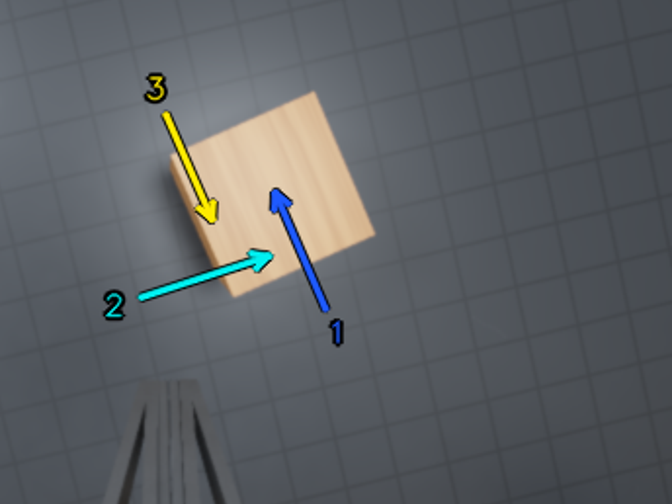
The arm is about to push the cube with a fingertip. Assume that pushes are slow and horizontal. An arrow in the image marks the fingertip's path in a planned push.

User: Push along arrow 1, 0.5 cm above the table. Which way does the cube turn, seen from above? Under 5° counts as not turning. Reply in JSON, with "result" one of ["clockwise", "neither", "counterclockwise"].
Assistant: {"result": "counterclockwise"}
